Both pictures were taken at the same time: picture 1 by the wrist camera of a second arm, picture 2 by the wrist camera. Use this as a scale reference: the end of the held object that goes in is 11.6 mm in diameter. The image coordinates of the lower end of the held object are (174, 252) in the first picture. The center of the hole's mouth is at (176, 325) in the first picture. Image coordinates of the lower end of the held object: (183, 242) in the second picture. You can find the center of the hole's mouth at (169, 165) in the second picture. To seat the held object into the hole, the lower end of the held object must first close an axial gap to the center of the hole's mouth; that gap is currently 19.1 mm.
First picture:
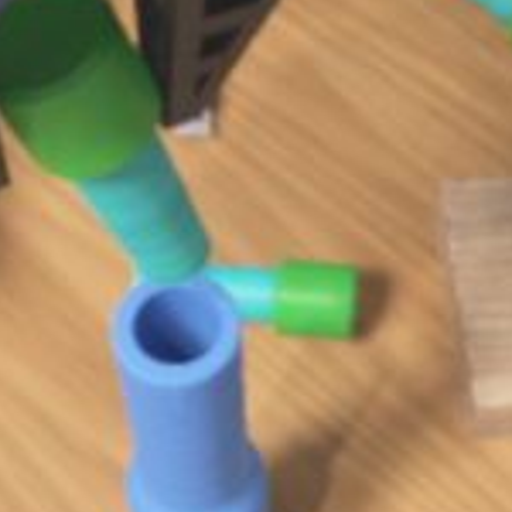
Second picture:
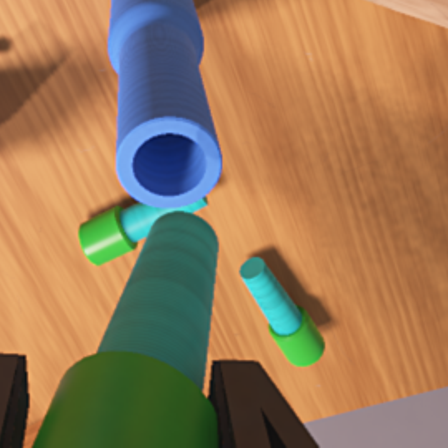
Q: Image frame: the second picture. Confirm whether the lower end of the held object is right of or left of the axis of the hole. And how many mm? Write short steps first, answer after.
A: Tip at (183, 242), hole at (169, 165)
Gap along the axis ≈ 19.1 mm
Pushed straight in, it lands at (174, 167)
Its miss has a component of 4.6 px right
Scale that way ≈ 5.93 px/mm
Offset = 4.6 / 5.93 = 0.8 mm
So: right, 0.8 mm
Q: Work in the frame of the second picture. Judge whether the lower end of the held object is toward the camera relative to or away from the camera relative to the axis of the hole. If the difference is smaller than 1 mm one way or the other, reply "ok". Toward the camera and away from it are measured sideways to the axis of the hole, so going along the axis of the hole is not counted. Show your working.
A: The second picture: tip at (183, 242), hole at (169, 165)
The first picture: tip at (174, 252), hole at (176, 325)
Let g be the gap along the axis, d the offset away from the second picture's camera, and s the offset to the right in the second picture
s ≈ 0.8 mm
In the second picture it looks 10.7 mm out along the axis: 0.54 g + 0.84 d - 0.01 s = 10.7
In the first picture it looks 9.3 mm out along the axis: 0.49 g - 0.8 d + 0.34 s = 9.3
Solving: g = 19.1 mm, d = 0.4 mm
So: ok
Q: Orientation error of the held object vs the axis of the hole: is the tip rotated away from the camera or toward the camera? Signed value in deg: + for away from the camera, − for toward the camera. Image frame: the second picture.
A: 7
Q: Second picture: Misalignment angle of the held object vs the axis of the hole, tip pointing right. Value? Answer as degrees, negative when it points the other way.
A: 13
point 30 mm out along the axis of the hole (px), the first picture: (161, 205)
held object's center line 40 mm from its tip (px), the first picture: (59, 67)
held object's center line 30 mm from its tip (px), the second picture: (135, 420)
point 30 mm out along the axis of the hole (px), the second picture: (184, 297)
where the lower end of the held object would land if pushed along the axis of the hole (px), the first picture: (183, 325)
